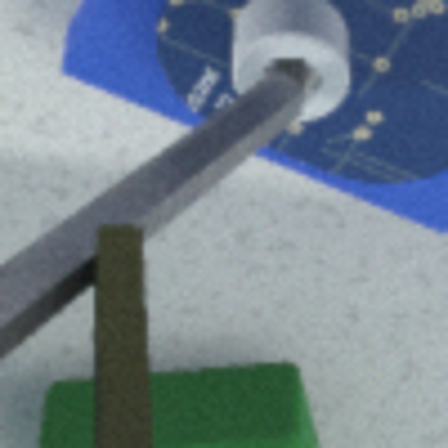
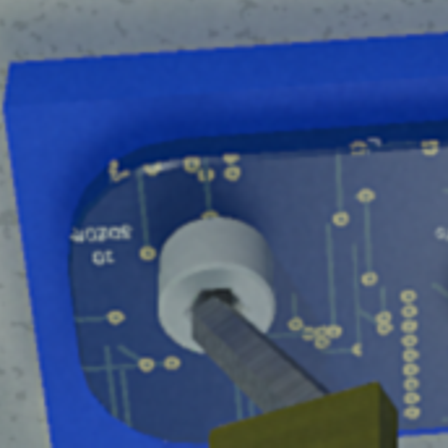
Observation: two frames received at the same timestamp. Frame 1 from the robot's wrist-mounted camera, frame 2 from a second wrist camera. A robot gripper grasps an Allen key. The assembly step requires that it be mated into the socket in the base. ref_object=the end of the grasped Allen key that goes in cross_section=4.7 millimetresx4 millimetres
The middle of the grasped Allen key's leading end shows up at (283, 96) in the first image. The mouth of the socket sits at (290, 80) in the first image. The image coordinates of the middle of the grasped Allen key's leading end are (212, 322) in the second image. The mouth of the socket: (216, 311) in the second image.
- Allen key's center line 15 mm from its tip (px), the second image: (252, 359)
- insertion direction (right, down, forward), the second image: [-0.05, -0.44, 0.90]

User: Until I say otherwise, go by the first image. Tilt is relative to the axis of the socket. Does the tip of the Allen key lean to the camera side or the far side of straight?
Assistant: It leans to the far side, by 27°.

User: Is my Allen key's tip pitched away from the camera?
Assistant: Yes.
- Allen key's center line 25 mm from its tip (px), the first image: (187, 169)
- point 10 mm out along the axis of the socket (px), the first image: (291, 157)

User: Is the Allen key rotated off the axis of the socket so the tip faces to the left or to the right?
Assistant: right
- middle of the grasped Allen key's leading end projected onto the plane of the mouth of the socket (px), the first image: (283, 81)
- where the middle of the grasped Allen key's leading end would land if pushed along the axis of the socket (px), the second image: (212, 306)
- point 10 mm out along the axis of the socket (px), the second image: (217, 390)

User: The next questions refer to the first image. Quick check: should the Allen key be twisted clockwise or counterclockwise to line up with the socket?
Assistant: clockwise

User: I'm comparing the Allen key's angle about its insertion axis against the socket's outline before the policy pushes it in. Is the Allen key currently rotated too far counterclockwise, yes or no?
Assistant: Yes.
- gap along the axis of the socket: 2.1 mm

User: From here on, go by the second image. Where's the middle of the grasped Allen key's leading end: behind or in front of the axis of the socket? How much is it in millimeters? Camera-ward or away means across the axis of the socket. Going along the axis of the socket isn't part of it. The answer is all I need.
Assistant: in front, 0.6 mm
